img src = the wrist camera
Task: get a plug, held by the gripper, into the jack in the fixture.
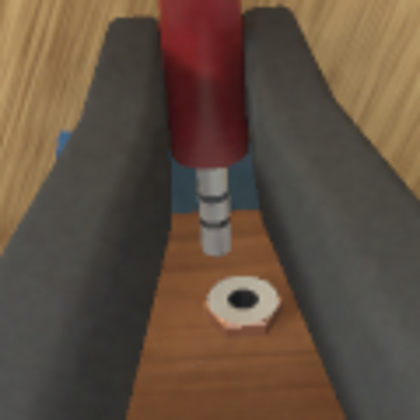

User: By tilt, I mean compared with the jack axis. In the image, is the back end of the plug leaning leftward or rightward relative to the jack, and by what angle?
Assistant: Leftward, 3°
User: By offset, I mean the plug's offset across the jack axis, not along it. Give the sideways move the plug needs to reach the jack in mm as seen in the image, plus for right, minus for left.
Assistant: +3.1 mm
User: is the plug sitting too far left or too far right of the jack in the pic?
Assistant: too far left
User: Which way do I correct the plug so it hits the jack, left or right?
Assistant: right
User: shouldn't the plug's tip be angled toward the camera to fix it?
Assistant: no
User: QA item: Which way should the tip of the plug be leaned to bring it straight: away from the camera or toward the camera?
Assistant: The tip should be leaned 3° away from the camera.
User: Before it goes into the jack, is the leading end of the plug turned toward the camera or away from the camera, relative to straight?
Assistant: toward
